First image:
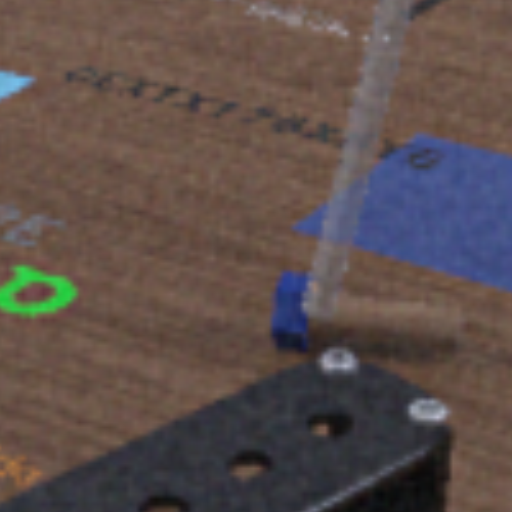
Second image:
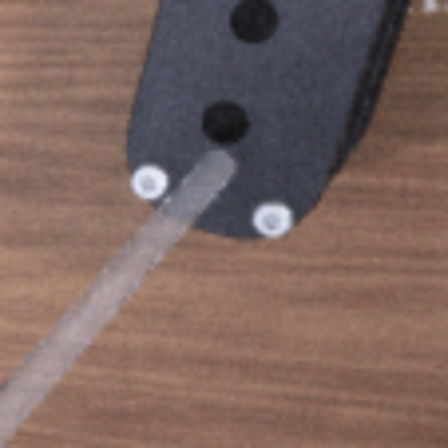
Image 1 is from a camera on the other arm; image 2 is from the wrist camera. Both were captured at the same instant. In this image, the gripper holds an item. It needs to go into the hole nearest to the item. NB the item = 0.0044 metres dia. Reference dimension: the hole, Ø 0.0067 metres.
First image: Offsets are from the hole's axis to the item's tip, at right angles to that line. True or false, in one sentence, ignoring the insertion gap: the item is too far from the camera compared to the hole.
True, it is too far from the camera.

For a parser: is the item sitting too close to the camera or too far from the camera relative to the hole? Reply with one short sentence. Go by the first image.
It is too far from the camera.

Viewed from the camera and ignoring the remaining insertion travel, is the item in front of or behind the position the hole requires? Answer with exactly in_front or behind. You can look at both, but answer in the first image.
behind

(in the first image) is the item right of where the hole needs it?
no

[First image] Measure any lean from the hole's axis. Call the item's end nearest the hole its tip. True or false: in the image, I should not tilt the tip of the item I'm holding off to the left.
True

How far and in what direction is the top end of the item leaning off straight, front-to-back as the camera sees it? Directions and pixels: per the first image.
5° away from the camera
